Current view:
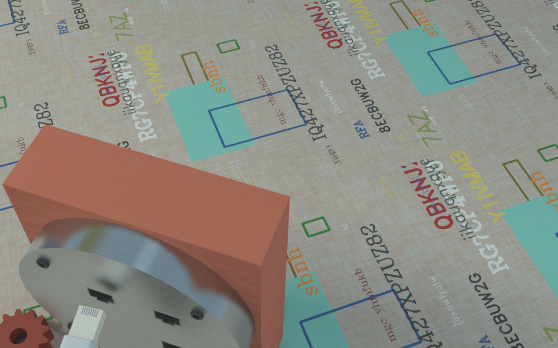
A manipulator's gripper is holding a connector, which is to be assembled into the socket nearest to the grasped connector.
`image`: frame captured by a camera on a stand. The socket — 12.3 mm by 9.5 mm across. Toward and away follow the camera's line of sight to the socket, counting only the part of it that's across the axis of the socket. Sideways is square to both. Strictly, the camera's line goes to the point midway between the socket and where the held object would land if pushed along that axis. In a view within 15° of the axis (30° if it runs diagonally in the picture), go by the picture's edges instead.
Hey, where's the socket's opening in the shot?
x=100, y=295
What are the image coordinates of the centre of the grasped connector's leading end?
x=93, y=309
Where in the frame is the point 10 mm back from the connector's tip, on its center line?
x=85, y=330
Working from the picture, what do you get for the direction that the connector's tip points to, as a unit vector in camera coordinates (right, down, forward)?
[0.22, -0.85, 0.47]
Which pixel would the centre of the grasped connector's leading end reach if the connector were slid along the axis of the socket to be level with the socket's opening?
x=100, y=296
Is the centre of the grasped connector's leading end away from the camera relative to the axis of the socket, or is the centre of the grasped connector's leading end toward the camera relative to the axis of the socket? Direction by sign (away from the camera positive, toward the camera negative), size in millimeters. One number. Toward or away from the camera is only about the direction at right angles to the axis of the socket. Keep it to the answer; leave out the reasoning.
1
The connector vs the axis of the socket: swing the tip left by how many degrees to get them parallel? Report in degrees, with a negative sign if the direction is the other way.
-9
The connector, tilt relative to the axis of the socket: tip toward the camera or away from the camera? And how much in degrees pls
5° toward
